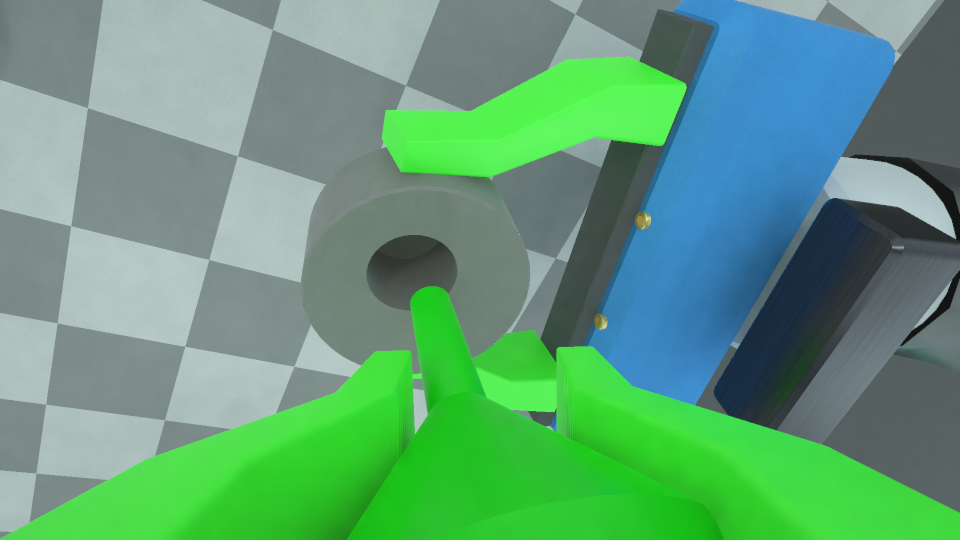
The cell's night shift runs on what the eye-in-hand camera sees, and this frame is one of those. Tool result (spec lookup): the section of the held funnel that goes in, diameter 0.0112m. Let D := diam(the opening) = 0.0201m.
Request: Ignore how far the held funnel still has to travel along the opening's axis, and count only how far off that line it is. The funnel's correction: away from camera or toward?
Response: Toward the camera.
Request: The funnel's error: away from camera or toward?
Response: Away from the camera.
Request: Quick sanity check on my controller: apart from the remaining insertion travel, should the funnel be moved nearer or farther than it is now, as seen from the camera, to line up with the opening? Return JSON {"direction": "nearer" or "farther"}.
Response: {"direction": "nearer"}
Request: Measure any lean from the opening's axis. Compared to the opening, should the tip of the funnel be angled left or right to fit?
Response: Right.
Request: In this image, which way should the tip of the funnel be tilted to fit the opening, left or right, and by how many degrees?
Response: Right, 3 degrees
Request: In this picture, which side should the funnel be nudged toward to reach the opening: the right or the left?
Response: It should be nudged toward the left.
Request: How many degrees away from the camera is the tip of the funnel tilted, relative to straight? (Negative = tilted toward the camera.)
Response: -3°
